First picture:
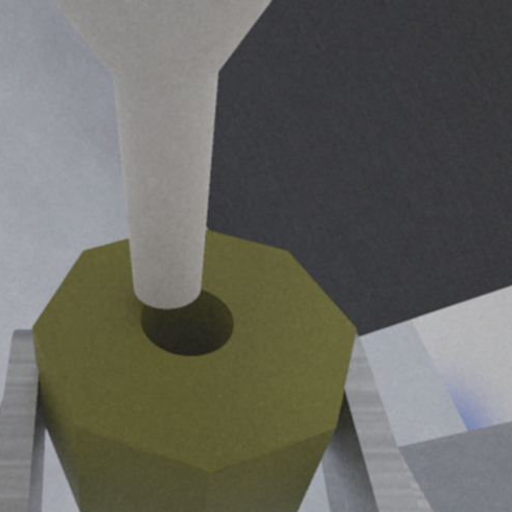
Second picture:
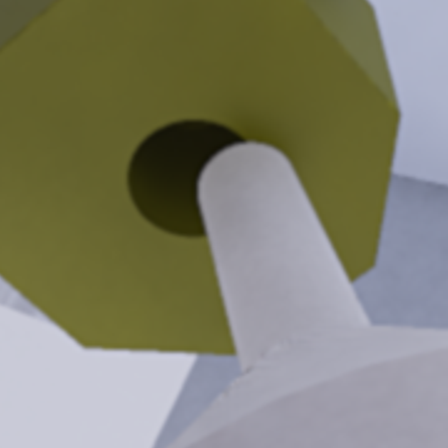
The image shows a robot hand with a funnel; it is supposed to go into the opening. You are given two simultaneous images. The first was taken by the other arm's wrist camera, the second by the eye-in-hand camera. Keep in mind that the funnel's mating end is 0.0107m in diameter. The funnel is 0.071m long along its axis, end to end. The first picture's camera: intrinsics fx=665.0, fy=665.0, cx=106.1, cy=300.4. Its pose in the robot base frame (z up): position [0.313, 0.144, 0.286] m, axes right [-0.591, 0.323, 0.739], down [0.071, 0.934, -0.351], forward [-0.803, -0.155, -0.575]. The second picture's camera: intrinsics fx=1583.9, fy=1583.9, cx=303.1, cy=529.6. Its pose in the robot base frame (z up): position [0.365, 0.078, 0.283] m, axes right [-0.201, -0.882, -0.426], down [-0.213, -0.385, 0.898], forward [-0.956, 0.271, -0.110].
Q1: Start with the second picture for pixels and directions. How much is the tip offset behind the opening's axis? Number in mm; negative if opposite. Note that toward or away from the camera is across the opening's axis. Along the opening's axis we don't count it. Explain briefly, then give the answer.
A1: The second picture: tip at (246, 187), opening at (194, 180)
The first picture: tip at (167, 287), opening at (186, 319)
Let g be the gap along the axis, d the offset away from the second picture's camera, and s the offset to the right in the second picture
s ≈ 4.5 mm
In the second picture it looks 0.8 mm out along the axis: 0.51 g + 0.86 d - 0.03 s = 0.8
In the first picture it looks -3.0 mm across the axis (right is positive): 0.75 d - 0.66 s = -3.0
Solving: g = 1.9 mm, d = 0.0 mm
So: 0.0
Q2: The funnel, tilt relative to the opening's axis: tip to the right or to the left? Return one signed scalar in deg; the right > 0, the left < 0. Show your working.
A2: Tip at (246, 187)
30 mm back along its center line: (323, 395)
If it were straight, that would be at (268, 400)
The difference has a component of 55.0 px to the right
At about 13.48 px/mm, that's 55.0 / 13.48 = 4.1 mm
Its back end leans asin(4.1 / 30) = 8° that way, so its tip points to the left
So: -8
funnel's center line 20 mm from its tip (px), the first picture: (165, 145)
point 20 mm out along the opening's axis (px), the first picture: (203, 193)
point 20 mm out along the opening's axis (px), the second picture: (202, 311)
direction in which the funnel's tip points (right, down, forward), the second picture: [-0.22, -0.67, 0.71]
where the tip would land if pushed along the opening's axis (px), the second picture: (245, 175)
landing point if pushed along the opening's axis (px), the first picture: (166, 298)
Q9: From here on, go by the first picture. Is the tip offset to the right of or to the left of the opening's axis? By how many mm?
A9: 3.0 mm left
